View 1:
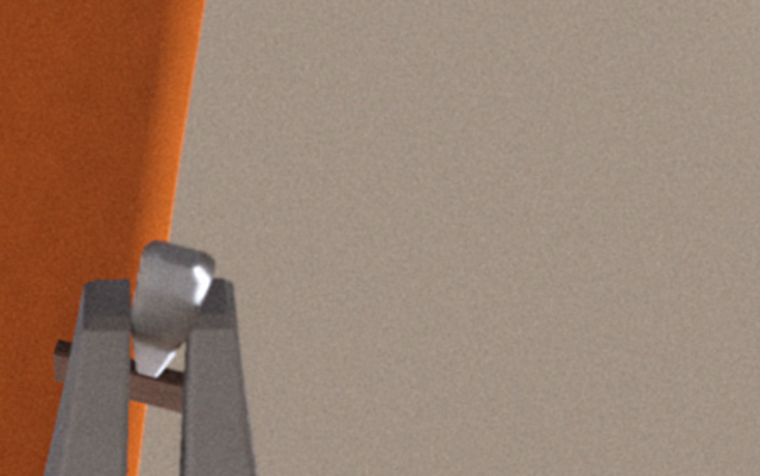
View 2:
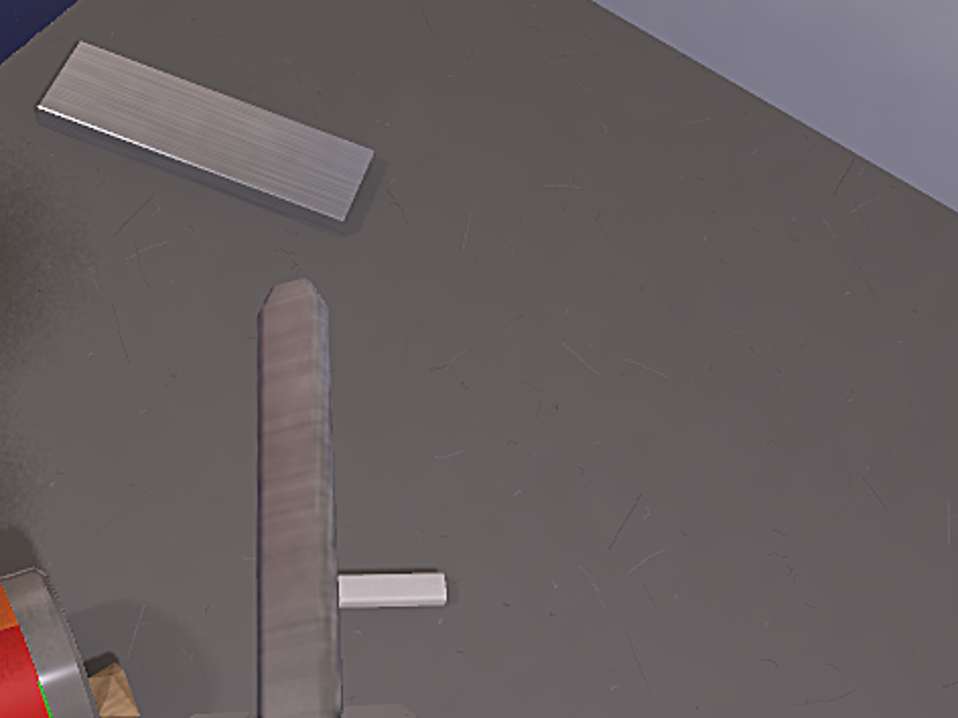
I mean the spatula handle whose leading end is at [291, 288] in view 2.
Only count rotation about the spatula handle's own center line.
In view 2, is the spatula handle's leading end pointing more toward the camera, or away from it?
away
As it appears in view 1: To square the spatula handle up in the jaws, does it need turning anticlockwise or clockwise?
anticlockwise
